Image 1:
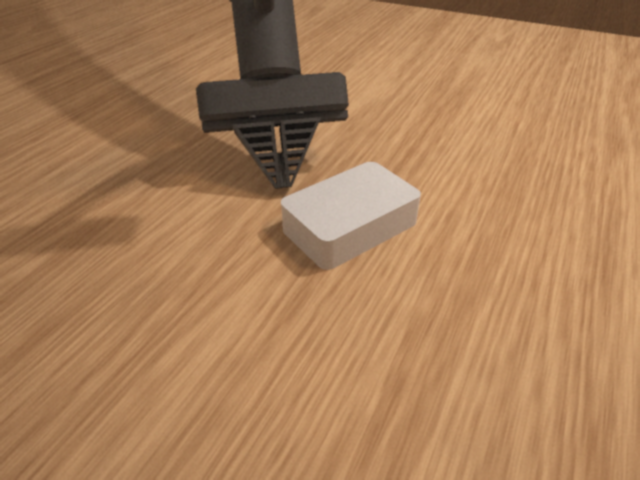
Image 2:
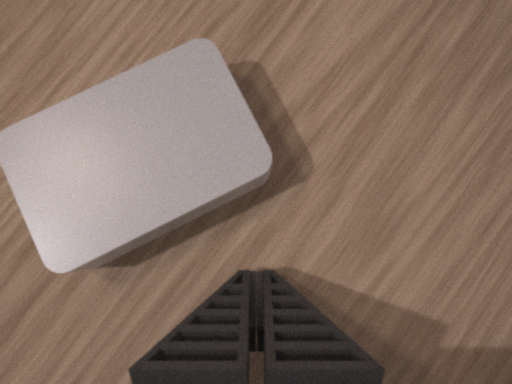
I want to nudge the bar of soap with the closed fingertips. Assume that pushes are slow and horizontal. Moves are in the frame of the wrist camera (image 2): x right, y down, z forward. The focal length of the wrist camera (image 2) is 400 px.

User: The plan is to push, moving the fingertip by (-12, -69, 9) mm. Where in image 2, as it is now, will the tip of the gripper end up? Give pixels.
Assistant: (225, 96)

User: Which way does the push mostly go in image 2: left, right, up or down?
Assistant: up

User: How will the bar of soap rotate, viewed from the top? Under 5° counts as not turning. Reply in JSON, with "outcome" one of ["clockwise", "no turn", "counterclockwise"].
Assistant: {"outcome": "counterclockwise"}

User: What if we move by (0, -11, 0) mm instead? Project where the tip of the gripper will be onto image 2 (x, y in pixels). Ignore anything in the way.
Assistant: (256, 250)

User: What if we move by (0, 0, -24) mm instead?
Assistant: (258, 299)

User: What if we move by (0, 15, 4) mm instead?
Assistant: (256, 319)

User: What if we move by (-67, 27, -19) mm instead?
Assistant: (41, 380)

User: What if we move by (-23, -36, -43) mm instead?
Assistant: (167, 178)
